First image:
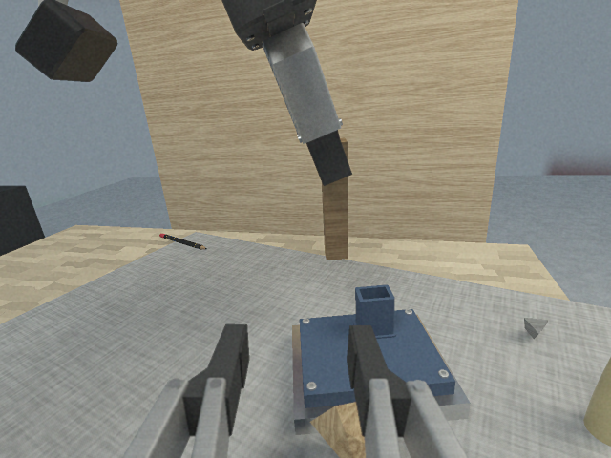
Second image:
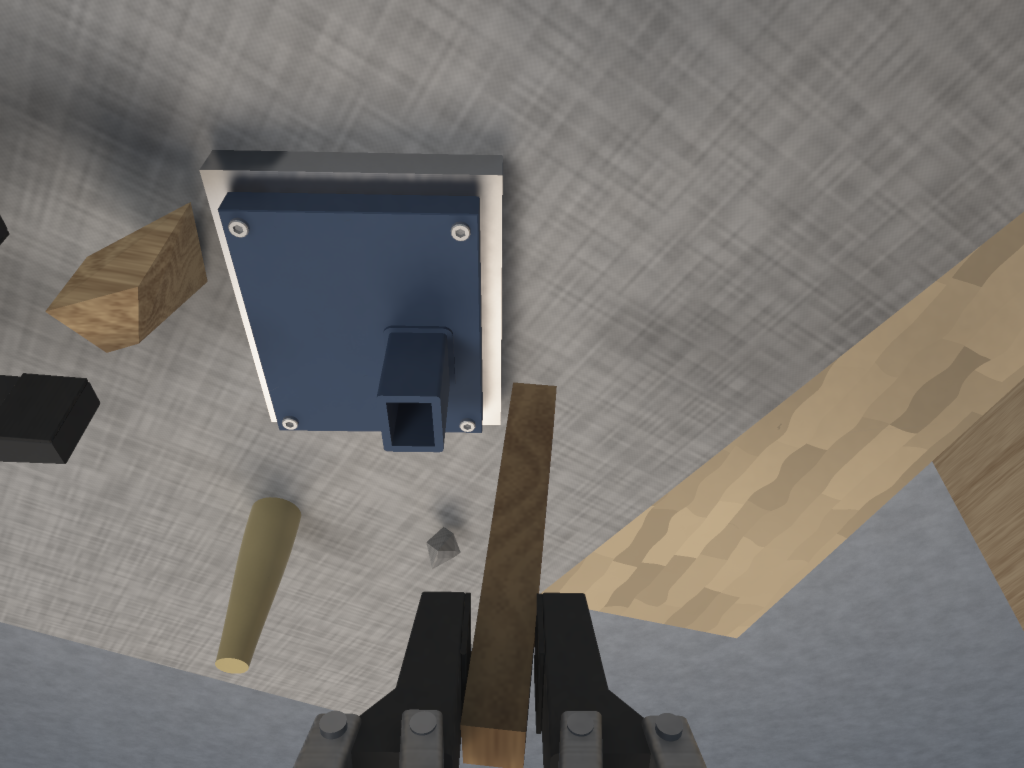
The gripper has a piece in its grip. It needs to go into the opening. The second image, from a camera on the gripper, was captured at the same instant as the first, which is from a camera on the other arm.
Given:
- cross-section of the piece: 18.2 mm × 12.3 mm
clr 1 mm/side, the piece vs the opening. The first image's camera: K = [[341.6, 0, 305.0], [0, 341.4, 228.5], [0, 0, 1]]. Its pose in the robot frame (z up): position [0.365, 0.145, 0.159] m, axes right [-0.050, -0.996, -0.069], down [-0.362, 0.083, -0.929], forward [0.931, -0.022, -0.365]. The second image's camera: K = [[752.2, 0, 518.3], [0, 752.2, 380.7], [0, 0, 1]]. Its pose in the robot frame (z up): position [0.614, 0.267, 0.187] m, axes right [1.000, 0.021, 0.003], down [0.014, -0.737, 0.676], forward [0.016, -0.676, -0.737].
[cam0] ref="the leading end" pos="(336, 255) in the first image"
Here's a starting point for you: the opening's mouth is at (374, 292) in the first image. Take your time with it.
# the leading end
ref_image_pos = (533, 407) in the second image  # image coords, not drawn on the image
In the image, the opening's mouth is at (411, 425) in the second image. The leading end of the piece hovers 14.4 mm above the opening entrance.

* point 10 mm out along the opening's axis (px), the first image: (374, 281)
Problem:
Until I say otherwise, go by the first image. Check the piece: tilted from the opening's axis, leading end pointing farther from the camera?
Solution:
yes
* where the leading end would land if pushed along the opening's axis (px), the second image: (532, 373)
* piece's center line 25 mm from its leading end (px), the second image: (525, 473)
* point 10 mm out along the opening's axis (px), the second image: (407, 448)
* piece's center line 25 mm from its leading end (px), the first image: (335, 229)
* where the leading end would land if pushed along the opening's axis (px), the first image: (336, 270)
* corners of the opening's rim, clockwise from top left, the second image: (385, 402), (431, 402), (434, 446), (391, 446)
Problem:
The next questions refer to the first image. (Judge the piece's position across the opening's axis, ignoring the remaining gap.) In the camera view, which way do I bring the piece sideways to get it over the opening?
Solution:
To the right
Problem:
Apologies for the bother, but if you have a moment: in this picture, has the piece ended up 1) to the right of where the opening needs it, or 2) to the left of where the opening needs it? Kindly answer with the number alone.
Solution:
2
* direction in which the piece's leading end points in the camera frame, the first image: [0.06, 0.89, 0.46]
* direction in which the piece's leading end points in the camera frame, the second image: [0.10, -0.67, 0.73]
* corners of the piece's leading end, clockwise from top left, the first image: (324, 252), (345, 251), (348, 258), (326, 260)
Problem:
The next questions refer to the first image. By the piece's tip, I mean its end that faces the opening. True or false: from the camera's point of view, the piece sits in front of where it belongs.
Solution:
False
